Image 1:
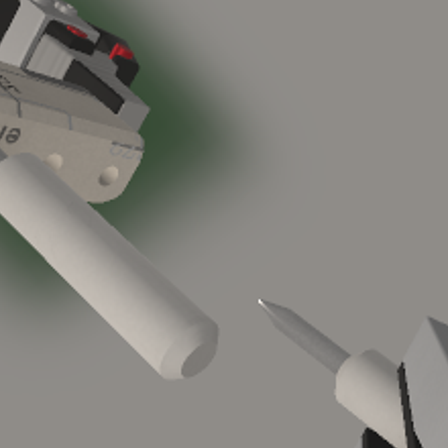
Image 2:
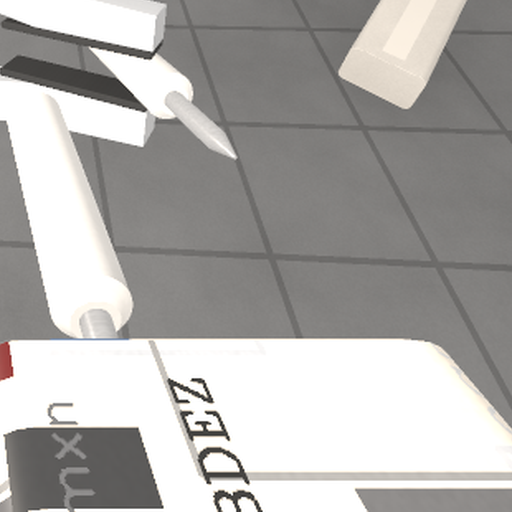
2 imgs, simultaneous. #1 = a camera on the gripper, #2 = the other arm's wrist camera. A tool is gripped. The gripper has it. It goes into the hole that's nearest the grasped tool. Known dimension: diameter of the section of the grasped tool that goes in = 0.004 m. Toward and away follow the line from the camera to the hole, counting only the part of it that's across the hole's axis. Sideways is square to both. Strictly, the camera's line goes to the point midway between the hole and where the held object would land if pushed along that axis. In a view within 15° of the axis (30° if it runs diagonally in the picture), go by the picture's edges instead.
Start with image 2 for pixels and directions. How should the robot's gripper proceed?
Swing the tool's tail end 8° right, pivoting on its tip. Shift the tool 3 mm left and 2 mm closer to the camera. Then push it straight in.
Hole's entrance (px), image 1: (108, 176)
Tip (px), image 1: (259, 300)
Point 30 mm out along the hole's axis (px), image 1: (211, 269)
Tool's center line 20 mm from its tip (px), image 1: (340, 362)
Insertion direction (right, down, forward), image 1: [-0.70, -0.59, 0.40]
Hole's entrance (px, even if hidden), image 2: (364, 372)
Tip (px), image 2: (235, 157)
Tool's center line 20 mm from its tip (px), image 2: (178, 104)
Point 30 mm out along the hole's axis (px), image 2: (239, 193)
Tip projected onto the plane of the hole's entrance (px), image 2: (397, 374)
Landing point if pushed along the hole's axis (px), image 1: (122, 177)
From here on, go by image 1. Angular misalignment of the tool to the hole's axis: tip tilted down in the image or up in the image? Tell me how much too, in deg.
3° down
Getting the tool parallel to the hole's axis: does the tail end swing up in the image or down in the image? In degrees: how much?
3° down
